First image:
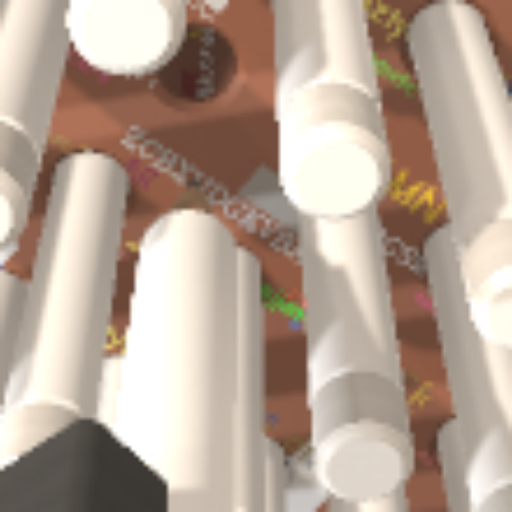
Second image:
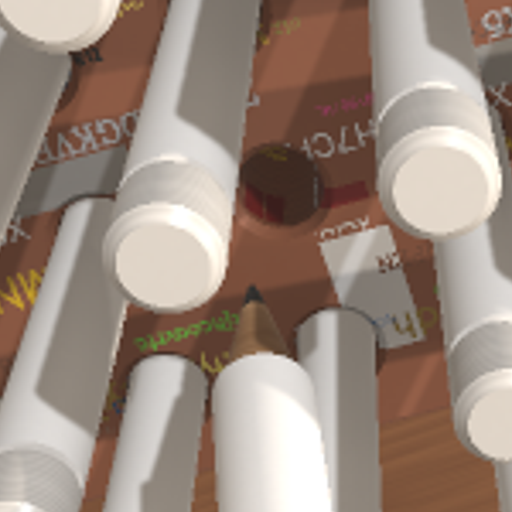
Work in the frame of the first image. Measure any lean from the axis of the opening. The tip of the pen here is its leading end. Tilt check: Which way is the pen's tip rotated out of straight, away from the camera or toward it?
The tip is rotated 7° away from the camera.

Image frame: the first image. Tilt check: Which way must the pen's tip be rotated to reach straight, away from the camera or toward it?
The tip must be rotated 7° toward the camera.

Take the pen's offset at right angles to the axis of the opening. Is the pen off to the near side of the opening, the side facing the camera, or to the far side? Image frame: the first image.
far
